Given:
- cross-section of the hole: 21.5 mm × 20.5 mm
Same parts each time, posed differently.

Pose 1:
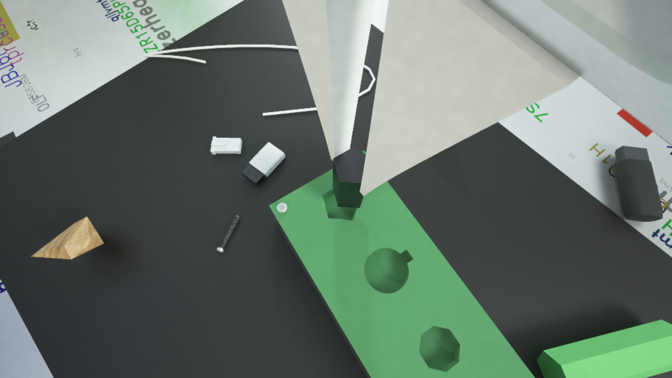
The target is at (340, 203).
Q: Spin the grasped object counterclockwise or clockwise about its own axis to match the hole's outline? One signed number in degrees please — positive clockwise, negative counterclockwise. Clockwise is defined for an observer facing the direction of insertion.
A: 0
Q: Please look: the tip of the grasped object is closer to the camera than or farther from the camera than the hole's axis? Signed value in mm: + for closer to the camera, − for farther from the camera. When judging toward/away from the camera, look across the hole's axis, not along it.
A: -3.1
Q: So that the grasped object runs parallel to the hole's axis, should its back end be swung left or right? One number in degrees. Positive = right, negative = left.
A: 0
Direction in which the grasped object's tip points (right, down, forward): [-0.01, 0.36, 0.93]

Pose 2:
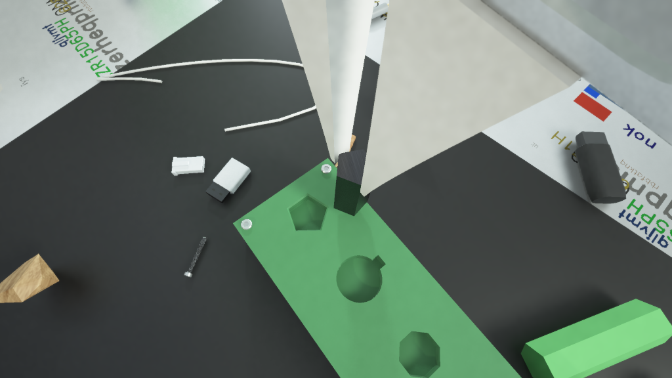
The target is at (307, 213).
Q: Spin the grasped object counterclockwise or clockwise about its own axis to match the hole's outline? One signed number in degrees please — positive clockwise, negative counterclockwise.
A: -25
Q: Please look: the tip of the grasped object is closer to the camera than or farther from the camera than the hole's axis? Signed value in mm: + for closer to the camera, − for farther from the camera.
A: -6.0
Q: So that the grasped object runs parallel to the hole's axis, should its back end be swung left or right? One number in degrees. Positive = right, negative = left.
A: -1
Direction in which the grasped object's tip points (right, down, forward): [-0.04, 0.46, 0.89]

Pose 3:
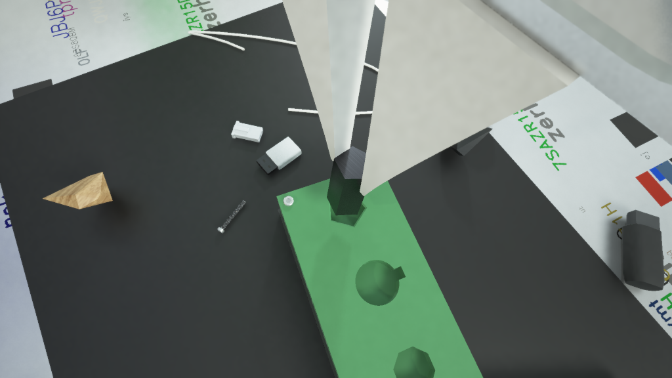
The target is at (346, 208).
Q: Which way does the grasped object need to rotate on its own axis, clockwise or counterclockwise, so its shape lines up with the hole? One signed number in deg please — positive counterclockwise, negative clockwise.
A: -20
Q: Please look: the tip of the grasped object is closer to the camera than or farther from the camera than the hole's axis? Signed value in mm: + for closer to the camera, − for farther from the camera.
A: 1.3
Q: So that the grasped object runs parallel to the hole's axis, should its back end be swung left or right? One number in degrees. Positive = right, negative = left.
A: 0
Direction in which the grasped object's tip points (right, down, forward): [-0.11, 0.52, 0.85]

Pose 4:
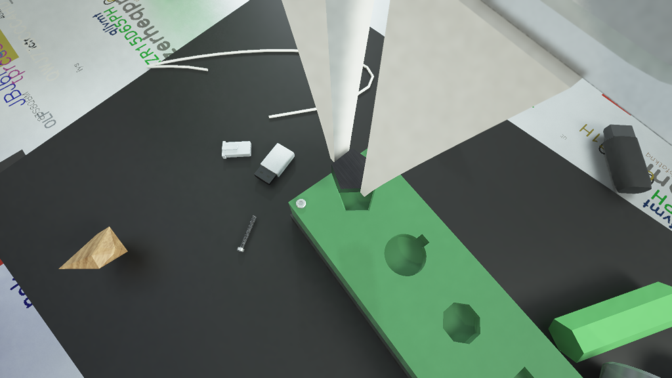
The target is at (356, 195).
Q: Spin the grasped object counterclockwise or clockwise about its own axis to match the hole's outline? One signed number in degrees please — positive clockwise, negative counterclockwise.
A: 1
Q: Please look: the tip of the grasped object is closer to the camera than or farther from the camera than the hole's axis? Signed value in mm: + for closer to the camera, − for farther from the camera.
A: -2.7
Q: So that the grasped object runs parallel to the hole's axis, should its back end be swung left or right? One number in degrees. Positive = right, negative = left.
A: -3
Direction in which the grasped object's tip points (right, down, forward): [-0.01, 0.06, 1.00]

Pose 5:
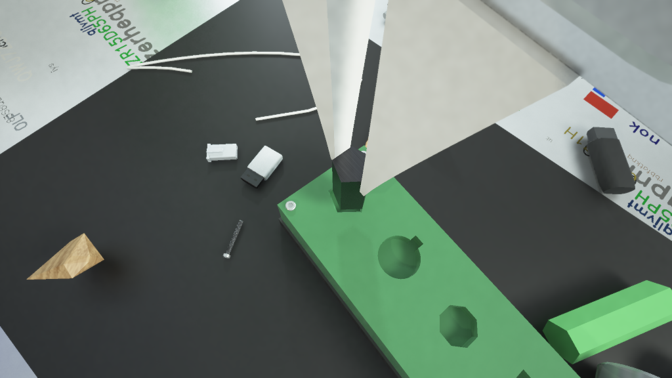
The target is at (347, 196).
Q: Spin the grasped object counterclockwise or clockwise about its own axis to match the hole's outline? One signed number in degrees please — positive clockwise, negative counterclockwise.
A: 0
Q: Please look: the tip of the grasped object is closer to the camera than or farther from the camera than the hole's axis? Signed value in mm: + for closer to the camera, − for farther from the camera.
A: 3.6
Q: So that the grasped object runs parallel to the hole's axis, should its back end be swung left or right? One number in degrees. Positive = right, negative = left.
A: 3
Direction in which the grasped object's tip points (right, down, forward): [0.01, 0.40, 0.91]

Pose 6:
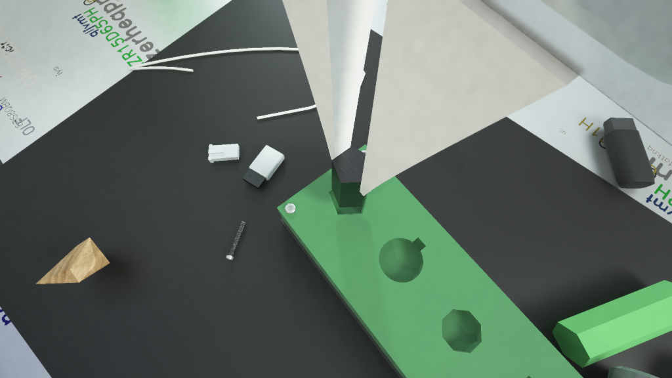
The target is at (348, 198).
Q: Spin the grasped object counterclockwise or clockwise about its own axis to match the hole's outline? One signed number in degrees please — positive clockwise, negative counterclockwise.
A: 0
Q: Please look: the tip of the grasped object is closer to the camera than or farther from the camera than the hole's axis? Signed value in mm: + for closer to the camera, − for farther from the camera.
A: 0.0
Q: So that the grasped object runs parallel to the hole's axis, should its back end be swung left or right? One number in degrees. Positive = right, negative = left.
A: 0
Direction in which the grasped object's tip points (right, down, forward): [-0.01, 0.36, 0.93]

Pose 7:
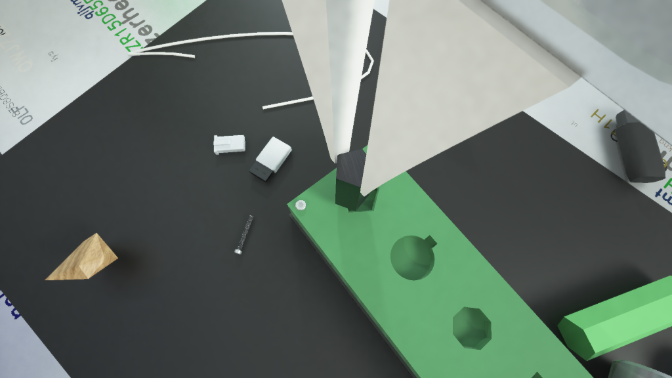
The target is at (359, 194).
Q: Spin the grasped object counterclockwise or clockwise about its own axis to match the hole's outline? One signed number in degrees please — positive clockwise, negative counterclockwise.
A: -24
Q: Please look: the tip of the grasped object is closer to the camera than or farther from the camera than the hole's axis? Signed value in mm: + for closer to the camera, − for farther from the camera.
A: 2.9
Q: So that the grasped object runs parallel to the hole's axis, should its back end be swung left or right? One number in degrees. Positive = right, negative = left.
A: 1
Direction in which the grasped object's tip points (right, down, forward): [-0.01, 0.36, 0.93]

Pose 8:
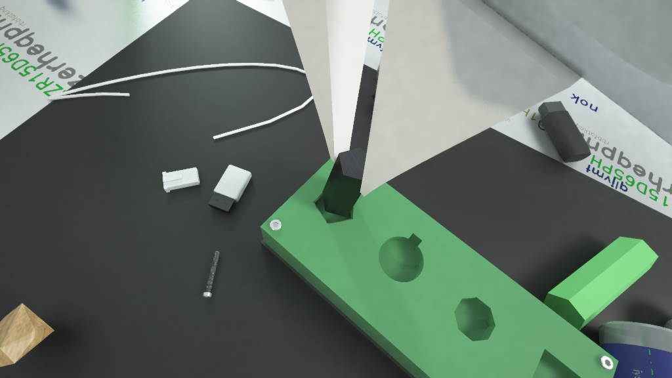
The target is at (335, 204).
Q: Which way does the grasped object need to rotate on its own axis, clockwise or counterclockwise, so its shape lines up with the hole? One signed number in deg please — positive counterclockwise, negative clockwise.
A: 25
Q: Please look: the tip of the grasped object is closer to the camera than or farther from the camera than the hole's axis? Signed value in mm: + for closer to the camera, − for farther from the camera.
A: -1.7
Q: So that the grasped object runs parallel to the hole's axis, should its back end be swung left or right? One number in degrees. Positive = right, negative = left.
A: -6
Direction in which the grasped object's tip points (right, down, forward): [-0.24, 0.51, 0.82]
